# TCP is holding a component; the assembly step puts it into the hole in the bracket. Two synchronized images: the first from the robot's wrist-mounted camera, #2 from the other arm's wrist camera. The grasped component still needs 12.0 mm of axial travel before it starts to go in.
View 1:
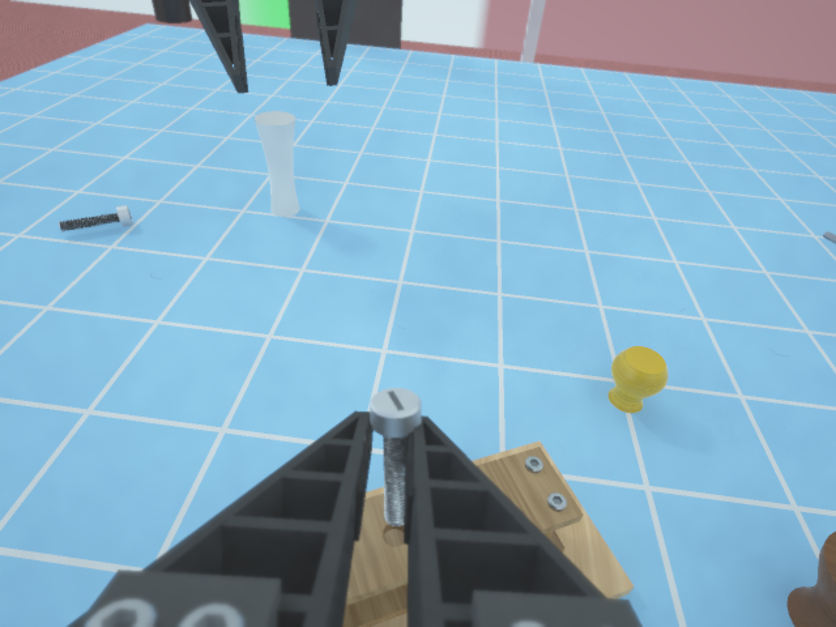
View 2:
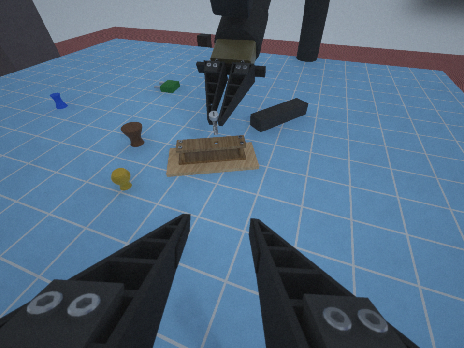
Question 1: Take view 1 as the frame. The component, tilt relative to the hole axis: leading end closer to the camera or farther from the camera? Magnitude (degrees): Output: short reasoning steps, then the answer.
If it were straight, the component would be seen about 28° from end-on
It's seen about 44° from end-on
Its back end leans 44 - 28 = 16° farther from the camera, so its leading end points closer to the camera
Answer: closer, 16°

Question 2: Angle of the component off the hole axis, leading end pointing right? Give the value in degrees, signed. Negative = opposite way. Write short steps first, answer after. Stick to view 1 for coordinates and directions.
Leading end at (396, 517)
30 mm back along its center line: (395, 417)
If it were straight, that would be at (402, 445)
The difference has a component of 8.9 px left
At about 4.61 px/mm, that's 8.9 / 4.61 = 1.9 mm
Its back end leans asin(1.9 / 30) = 4° that way, so its leading end points right
Answer: 4

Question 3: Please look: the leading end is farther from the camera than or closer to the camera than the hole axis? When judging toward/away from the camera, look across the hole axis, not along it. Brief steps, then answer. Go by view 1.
View 1: leading end at (396, 517), hole at (395, 534)
View 2: leading end at (216, 133), hole at (216, 142)
Let g be the gap along the axis, d the offset away from view 1's camera, and s the offset to the right in view 1
s ≈ 0.0 mm
In view 1 it looks 3.9 mm out along the axis: 0.45 g + 0.9 d = 3.9
In view 2 it looks 10.6 mm out along the axis: 0.81 g - 0.54 d + 0.21 s = 10.6
Solving: g = 12.0 mm, d = -1.7 mm
Answer: closer
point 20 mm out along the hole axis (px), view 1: (398, 494)
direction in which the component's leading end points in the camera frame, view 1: [-0.01, 0.91, 0.42]
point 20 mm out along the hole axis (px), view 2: (215, 129)
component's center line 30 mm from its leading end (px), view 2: (214, 116)
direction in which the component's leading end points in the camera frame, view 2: [0.01, 0.50, 0.87]
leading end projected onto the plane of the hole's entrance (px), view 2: (216, 141)
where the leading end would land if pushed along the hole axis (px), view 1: (394, 540)
